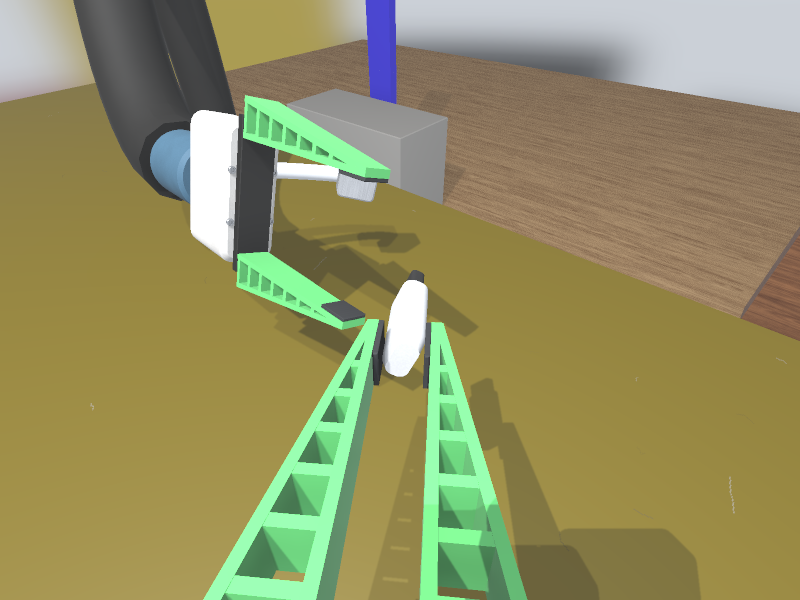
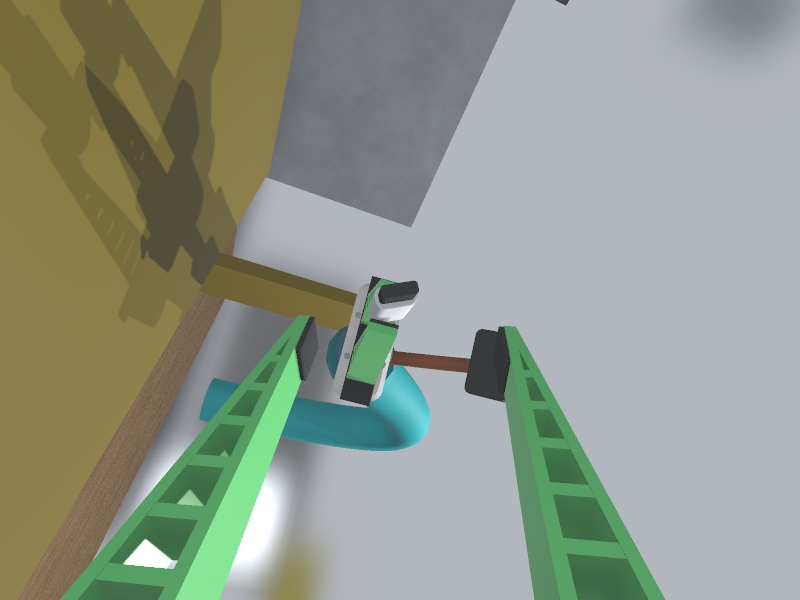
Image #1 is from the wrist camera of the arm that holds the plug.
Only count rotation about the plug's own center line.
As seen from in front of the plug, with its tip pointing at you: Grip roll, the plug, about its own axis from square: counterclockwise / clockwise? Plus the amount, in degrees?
counterclockwise, 24°

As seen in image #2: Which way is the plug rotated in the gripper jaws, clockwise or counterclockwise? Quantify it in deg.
counterclockwise, 24°
